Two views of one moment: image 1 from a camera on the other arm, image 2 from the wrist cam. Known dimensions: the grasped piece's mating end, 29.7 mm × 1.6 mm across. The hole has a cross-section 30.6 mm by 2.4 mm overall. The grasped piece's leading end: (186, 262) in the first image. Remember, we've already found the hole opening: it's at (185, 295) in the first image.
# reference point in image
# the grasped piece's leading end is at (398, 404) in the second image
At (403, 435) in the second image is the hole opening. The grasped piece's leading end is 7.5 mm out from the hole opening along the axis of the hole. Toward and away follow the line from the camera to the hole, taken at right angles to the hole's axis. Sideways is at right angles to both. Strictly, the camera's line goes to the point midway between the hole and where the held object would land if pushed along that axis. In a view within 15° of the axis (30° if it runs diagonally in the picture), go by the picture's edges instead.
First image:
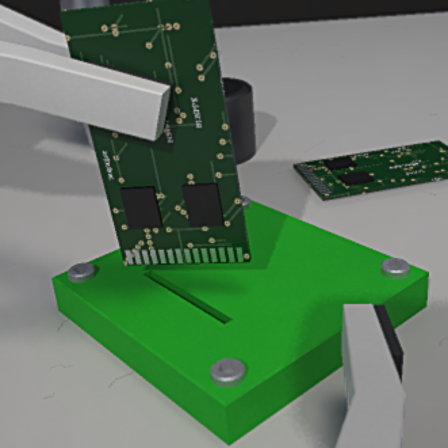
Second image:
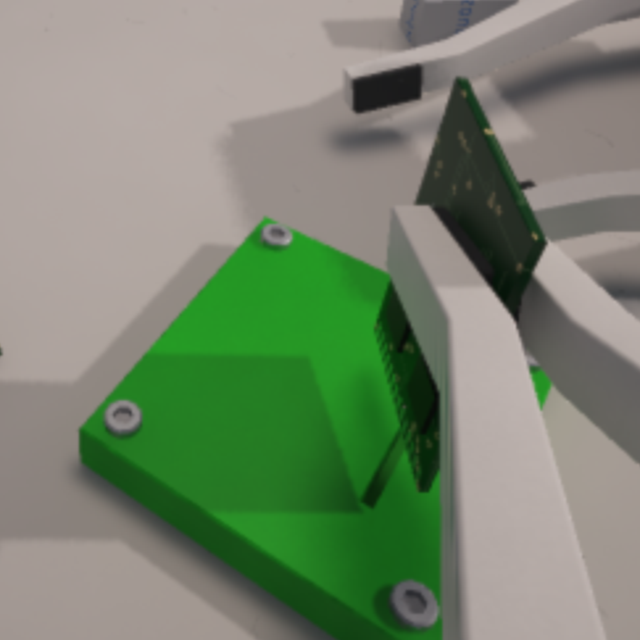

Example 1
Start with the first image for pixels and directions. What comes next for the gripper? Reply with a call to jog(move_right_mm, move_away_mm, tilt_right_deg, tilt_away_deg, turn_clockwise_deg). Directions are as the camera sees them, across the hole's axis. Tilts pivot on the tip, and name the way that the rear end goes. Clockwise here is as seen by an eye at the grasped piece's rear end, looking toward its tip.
jog(-1.2, -1.6, 5, 0, 37)
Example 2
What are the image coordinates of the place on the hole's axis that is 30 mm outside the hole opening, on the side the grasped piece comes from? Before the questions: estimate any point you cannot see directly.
(170, 173)
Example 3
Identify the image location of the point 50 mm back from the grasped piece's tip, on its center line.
(140, 41)
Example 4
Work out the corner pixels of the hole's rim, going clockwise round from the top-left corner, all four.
(142, 274), (151, 270), (233, 319), (224, 324)
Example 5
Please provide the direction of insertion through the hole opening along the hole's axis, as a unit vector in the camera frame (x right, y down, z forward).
[0.06, 0.90, 0.43]
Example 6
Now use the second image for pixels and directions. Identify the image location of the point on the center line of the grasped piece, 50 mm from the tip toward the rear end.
(481, 191)
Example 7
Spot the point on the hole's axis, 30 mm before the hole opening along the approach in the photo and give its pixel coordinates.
(437, 315)
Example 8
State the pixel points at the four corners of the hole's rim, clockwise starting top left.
(429, 371), (442, 378), (373, 509), (358, 500)
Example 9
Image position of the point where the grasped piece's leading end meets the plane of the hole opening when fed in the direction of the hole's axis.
(391, 432)
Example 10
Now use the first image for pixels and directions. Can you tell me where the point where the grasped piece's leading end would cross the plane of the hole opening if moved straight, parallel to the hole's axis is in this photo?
(190, 291)
